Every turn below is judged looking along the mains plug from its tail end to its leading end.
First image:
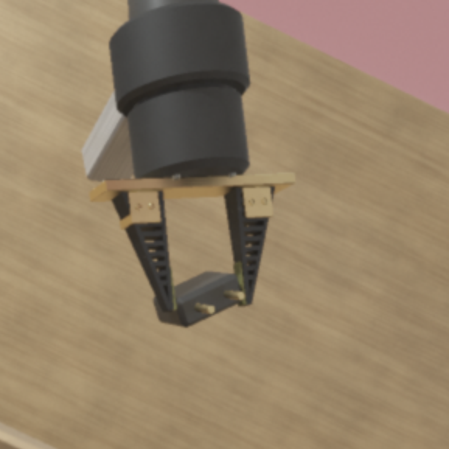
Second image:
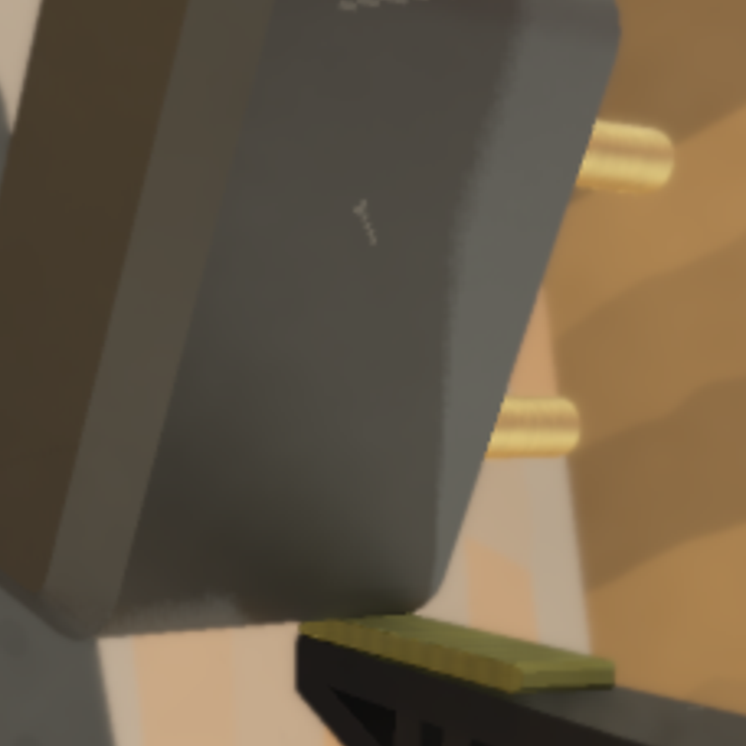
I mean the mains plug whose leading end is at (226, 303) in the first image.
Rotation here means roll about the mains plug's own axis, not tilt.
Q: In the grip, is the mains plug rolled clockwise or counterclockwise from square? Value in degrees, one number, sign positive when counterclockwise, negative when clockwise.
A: -19
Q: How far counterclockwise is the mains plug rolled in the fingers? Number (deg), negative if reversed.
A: -19
